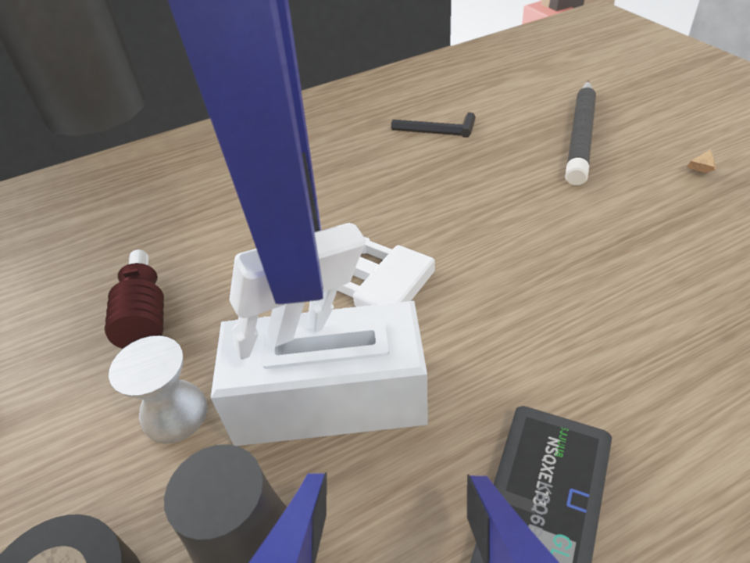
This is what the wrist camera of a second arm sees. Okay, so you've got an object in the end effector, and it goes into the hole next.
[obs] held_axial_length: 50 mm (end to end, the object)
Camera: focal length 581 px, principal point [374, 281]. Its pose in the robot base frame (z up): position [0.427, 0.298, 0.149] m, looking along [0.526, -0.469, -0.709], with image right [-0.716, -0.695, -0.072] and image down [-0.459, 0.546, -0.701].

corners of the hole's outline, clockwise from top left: [275, 340], [374, 329], [376, 344], [274, 355]
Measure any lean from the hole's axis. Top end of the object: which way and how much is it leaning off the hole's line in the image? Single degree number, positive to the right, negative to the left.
17°
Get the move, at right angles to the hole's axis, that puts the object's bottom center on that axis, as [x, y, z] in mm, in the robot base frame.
[-9.6, -11.7, 0.0]
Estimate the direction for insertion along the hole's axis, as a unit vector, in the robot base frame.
[0.00, 0.00, -1.00]
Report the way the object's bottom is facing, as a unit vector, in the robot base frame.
[0.32, 0.15, -0.94]
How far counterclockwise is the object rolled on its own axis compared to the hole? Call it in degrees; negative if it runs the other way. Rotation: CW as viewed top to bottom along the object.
28
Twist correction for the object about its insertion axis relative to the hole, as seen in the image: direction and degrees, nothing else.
clockwise 28°
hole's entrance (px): [325, 342]
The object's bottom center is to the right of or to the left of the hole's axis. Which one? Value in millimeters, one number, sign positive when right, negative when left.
-15
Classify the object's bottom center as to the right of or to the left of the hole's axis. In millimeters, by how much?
15 mm left
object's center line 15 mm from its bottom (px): [286, 313]
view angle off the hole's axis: 40°
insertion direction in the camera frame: [0.07, 0.70, 0.71]
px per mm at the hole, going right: 2.8
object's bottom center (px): [279, 337]
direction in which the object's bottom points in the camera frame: [-0.26, 0.59, 0.76]
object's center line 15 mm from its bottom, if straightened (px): [271, 308]
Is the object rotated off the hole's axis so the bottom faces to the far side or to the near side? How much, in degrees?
12° to the far side
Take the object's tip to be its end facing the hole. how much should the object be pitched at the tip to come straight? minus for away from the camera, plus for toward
+12°
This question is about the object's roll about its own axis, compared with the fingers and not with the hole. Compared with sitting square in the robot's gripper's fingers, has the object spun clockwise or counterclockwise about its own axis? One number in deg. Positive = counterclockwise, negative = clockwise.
29
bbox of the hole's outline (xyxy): [274, 329, 376, 355]
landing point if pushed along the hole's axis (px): [283, 348]
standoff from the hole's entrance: 6 mm
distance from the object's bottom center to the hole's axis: 15 mm
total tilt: 21°
